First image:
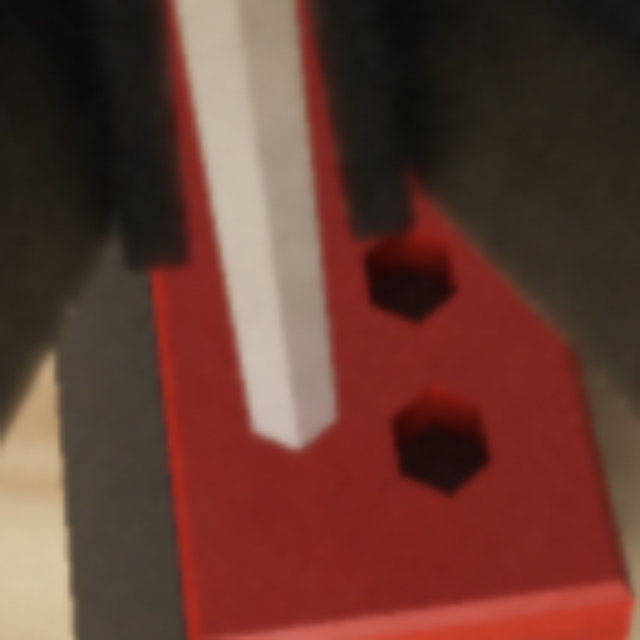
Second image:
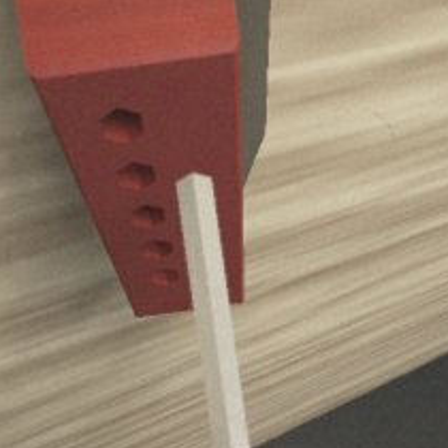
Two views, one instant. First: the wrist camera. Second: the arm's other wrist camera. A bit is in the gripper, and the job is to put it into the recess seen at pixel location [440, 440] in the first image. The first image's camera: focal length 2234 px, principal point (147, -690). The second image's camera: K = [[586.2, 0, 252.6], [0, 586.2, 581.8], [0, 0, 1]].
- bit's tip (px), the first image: (292, 401)
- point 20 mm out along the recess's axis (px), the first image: (437, 281)
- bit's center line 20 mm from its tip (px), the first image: (269, 244)
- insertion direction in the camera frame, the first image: [0.10, 0.71, 0.69]
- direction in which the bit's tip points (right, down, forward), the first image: [0.09, 0.69, 0.72]
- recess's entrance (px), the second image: (122, 126)
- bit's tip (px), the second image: (194, 185)
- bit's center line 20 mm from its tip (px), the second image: (217, 351)
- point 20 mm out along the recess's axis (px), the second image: (146, 296)
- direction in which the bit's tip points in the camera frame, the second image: [-0.14, -0.99, 0.02]
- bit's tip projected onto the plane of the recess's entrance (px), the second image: (184, 118)
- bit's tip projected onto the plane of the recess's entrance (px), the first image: (300, 457)
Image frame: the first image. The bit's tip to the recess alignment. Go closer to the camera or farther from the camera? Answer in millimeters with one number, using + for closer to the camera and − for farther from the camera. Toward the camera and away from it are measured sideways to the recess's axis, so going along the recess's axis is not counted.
-0.5
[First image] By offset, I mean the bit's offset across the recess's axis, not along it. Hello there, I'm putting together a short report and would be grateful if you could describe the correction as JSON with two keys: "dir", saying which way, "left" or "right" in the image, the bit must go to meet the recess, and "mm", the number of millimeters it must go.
{"dir": "right", "mm": 7.4}
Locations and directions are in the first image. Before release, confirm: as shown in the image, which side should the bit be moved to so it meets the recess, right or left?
Right
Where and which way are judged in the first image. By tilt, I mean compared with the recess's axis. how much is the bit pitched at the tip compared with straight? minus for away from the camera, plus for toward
-2°
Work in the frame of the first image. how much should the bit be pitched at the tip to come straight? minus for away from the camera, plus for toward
+2°
